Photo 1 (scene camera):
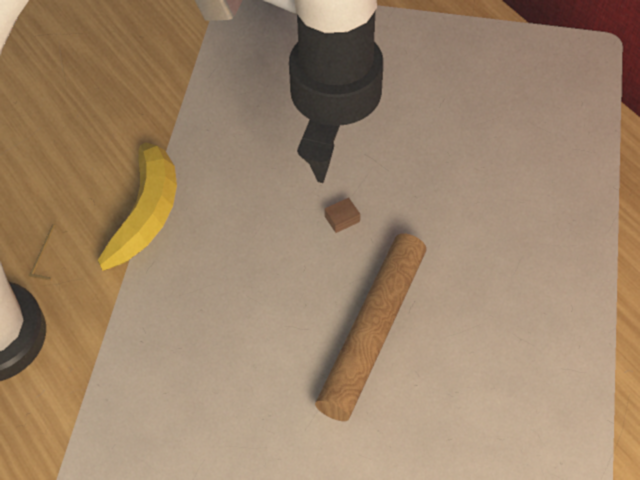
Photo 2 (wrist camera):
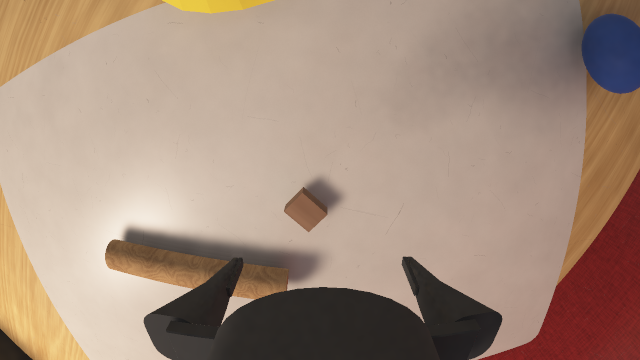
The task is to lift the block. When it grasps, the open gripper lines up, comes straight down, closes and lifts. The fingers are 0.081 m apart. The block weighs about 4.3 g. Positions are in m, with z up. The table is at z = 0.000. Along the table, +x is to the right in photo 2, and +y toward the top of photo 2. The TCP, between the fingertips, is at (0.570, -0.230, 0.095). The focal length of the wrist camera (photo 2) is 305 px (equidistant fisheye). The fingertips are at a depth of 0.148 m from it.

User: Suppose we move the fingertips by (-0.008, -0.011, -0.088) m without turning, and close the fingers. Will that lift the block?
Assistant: Yes

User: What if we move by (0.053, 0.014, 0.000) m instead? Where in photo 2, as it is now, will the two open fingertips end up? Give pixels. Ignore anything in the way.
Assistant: (347, 238) and (495, 231)

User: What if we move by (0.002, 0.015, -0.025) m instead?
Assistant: (254, 215) and (398, 214)

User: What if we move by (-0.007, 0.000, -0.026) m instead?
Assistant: (241, 236) and (379, 236)

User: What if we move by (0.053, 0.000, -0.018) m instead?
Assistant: (344, 244) and (476, 238)
